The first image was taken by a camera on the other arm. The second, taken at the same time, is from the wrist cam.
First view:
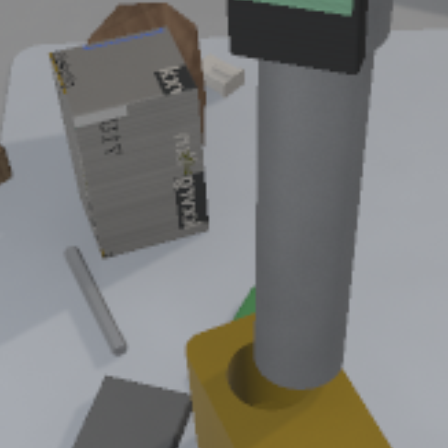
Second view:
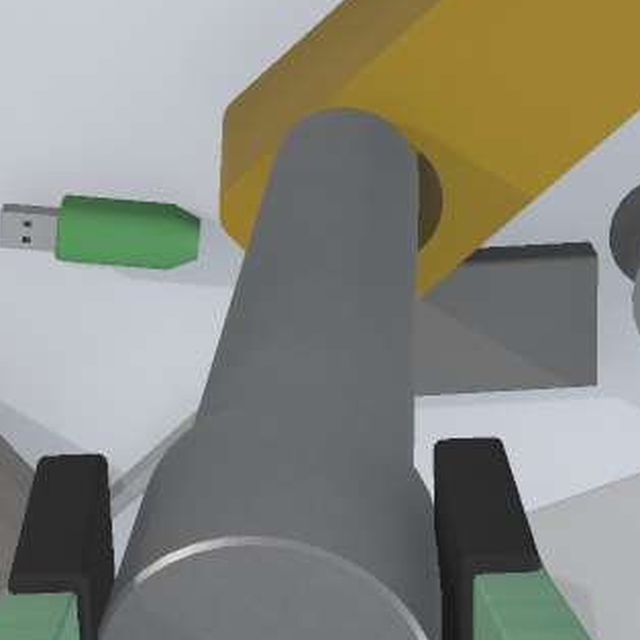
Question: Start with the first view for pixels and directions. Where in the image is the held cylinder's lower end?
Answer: [298, 356]
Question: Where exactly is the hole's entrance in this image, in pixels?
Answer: [271, 373]
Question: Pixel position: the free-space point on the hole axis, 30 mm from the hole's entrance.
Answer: [270, 303]
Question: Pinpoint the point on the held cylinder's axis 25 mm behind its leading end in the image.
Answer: [302, 289]
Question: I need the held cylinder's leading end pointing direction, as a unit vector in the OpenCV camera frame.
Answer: [-0.02, 0.67, 0.74]
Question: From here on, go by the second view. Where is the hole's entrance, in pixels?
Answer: [370, 202]
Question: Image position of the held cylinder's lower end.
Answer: [345, 176]
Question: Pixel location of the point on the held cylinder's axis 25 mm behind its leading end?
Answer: [335, 237]
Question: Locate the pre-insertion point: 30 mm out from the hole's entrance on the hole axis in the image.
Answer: [388, 276]
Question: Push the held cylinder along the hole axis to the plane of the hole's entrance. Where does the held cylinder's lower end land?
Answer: [343, 167]
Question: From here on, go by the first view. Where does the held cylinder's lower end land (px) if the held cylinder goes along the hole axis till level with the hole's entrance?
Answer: [298, 365]
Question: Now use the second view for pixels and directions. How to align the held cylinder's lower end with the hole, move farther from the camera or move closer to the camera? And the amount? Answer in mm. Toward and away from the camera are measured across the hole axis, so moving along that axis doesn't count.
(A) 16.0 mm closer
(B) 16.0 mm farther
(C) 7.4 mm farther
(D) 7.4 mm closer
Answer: C
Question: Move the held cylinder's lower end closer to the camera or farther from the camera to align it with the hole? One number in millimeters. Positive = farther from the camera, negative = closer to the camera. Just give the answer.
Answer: +7.4
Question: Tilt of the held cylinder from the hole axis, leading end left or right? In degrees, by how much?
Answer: 7° right
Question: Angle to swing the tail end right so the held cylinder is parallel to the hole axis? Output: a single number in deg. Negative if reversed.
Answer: +7
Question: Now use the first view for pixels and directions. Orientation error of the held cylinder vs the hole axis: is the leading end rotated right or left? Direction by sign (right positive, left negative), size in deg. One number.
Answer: -2
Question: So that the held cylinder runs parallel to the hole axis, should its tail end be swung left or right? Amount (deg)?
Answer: 2° left
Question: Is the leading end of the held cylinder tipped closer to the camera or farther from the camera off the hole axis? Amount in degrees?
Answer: 7° closer
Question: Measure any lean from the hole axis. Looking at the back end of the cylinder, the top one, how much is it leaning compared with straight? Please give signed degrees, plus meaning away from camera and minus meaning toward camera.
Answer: +7°
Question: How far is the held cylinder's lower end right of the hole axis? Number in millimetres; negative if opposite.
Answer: +7.7
